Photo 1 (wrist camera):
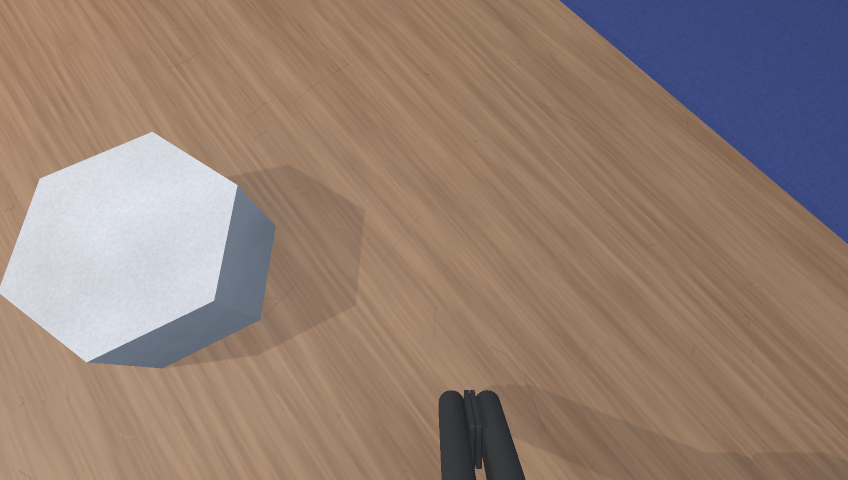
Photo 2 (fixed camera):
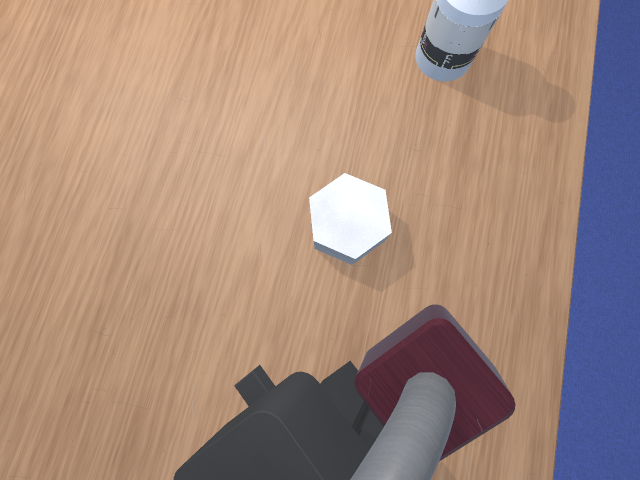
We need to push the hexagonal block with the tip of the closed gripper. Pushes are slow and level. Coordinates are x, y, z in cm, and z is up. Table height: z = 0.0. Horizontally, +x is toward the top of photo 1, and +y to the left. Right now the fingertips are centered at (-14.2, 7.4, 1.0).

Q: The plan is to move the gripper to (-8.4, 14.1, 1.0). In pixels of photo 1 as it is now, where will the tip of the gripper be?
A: (235, 199)

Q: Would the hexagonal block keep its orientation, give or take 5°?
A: No.
